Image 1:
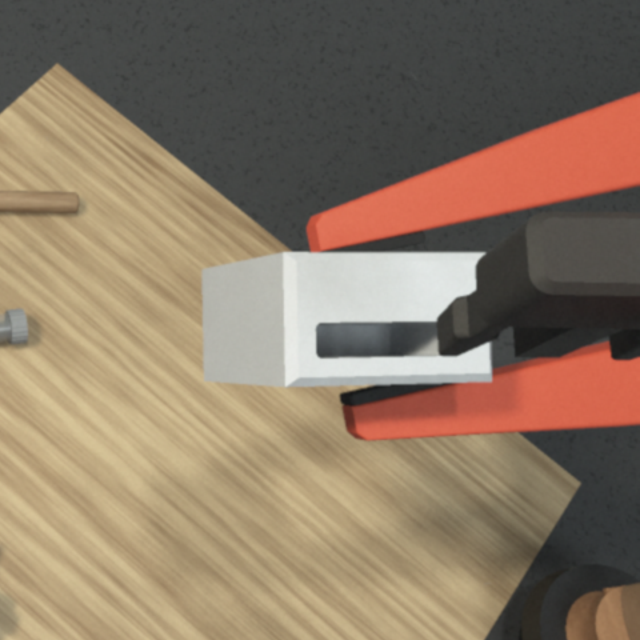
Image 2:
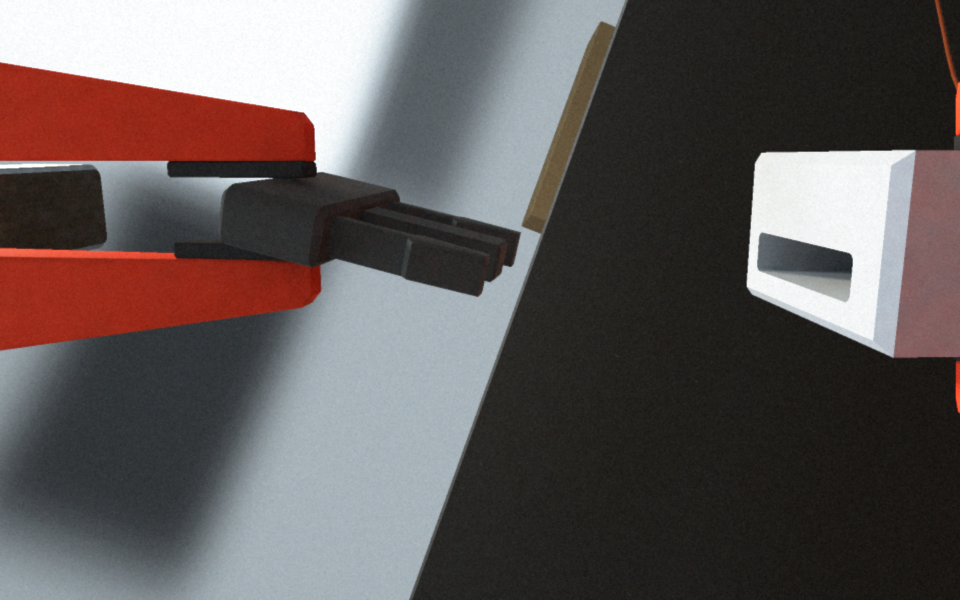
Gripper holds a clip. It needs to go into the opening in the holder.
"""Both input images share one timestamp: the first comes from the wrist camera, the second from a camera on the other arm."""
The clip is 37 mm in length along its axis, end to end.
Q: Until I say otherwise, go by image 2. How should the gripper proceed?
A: Tilt the clip's rear end 15° down in the image and 14° closer to the camera, pivoting on its leading end. Roll it 4° counterclockwise, as seen from its rear end. Shift the clip 1 mm down in the image and 5 mm closer to the camera. Then push it straight in.

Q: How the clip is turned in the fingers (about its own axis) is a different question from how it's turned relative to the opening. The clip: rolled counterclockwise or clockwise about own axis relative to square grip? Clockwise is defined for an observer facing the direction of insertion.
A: clockwise
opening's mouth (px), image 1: (389,339)
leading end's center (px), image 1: (533,338)
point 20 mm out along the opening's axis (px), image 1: (463,337)
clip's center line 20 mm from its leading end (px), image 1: (611,297)
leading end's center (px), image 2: (501,261)
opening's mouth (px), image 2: (798,263)
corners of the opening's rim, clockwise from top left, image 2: (759,231), (854,253), (849,304), (756,270)
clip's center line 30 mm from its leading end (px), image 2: (314,213)
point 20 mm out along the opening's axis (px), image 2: (658,264)
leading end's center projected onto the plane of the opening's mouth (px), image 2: (781,259)
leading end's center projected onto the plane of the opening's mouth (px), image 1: (361,341)
